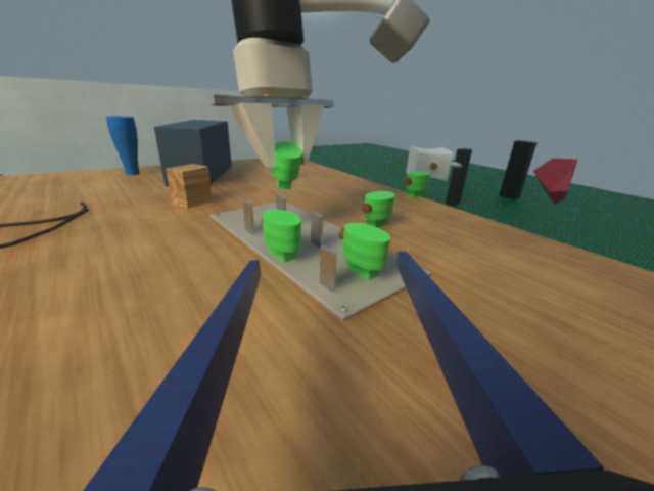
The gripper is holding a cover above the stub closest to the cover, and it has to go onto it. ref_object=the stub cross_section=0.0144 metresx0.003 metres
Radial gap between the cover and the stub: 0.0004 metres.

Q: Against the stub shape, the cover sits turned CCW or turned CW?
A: CW

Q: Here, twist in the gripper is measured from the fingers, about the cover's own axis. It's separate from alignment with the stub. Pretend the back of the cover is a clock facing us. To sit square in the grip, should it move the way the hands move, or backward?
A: It should move backward, 30°.

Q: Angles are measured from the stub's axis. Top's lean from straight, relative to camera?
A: 12° toward the camera.

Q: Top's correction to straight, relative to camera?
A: 12° away from the camera.

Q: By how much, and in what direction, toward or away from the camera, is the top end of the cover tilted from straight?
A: 12° toward the camera

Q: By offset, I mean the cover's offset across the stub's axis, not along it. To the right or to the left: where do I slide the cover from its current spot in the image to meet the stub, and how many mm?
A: To the left, 2.6 mm

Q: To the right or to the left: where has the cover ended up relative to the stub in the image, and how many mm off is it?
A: To the right, 2.6 mm

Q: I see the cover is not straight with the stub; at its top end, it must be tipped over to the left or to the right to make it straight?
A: It must be tipped to the left.

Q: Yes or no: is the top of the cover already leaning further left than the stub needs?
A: no
